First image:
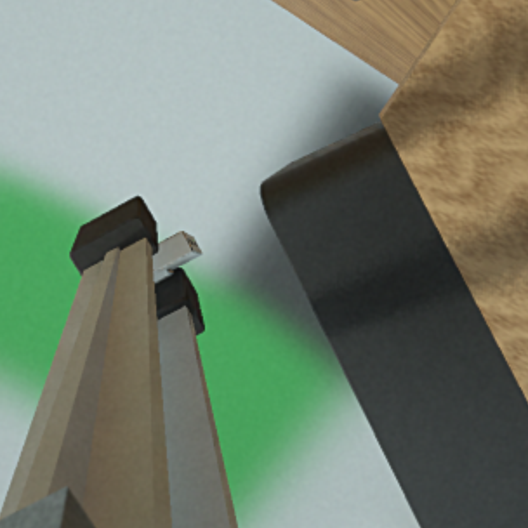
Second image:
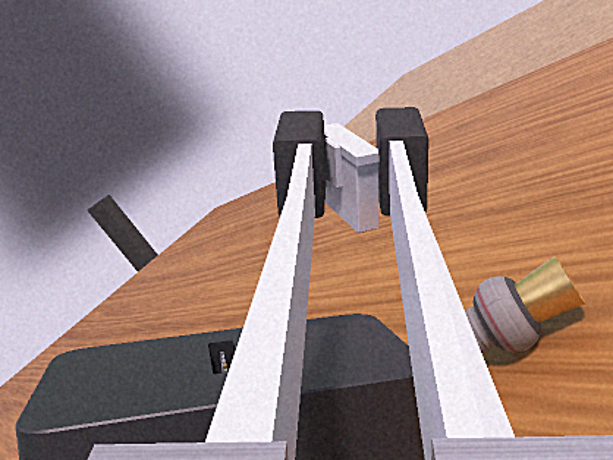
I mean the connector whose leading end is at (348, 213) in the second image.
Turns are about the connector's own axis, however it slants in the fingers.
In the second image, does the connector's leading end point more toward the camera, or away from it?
Away

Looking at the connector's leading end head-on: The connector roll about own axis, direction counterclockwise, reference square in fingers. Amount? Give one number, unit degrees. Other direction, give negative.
-25

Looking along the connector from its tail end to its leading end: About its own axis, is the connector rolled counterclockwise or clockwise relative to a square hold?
Counterclockwise
